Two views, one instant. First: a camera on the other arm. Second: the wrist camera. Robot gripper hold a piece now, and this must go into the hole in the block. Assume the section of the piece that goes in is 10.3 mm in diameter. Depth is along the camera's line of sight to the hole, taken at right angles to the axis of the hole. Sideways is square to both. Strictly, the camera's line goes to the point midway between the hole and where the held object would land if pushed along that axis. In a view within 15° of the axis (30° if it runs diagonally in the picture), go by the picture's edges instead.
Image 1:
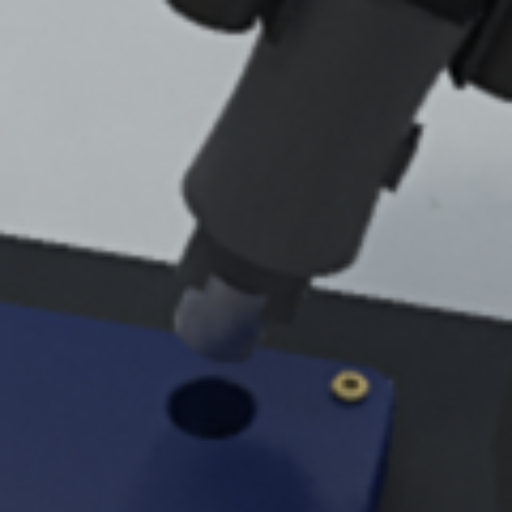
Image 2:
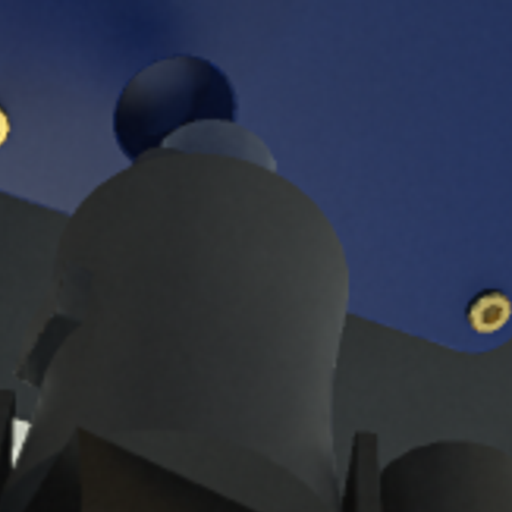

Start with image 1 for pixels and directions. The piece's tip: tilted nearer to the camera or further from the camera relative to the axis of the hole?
nearer
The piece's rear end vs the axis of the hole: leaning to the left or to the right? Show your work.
Tip at (214, 335)
30 mm back along its center line: (312, 128)
If it were straight, that would be at (221, 125)
The difference has a component of 91.5 px to the right
At about 9.23 px/mm, that's 91.5 / 9.23 = 9.9 mm
Its rear end leans asin(9.9 / 30) = 19° that way, so its tip points to the left
Answer: right
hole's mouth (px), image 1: (211, 406)
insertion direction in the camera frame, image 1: [-0.04, 0.80, 0.60]
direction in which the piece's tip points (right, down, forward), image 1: [-0.37, 0.79, 0.49]
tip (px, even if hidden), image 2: (214, 174)
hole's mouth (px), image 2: (176, 115)
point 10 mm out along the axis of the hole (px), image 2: (209, 168)
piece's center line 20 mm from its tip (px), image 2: (199, 301)
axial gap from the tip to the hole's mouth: 11.4 mm
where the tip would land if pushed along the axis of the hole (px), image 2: (176, 114)
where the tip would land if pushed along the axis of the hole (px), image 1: (211, 407)
